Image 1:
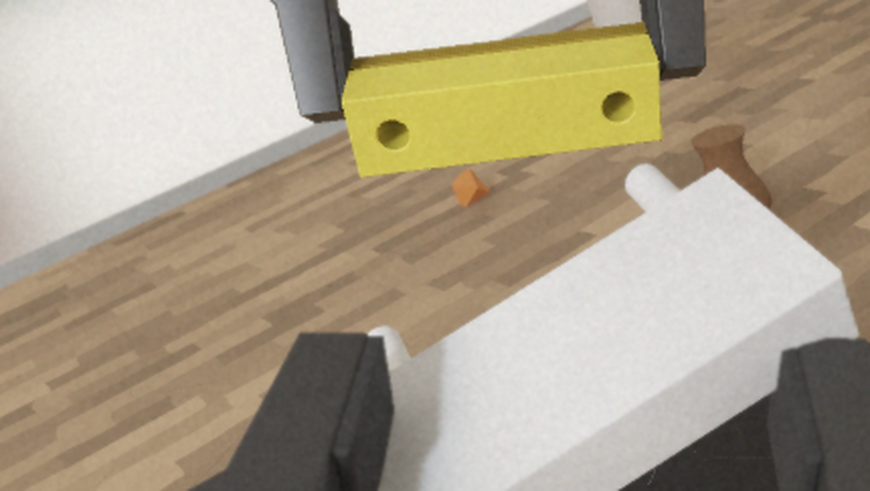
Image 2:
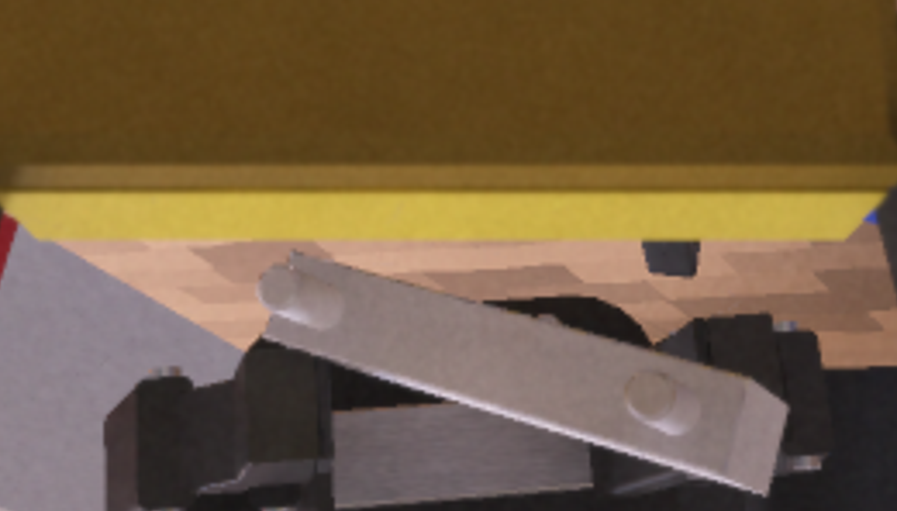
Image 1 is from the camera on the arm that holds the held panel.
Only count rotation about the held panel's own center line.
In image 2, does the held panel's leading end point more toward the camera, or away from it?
Toward
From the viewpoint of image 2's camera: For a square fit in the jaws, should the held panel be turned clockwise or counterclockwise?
Counterclockwise
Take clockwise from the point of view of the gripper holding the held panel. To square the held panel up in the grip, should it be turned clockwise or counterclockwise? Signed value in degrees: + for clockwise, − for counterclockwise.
23
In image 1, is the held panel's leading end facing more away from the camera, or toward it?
Away
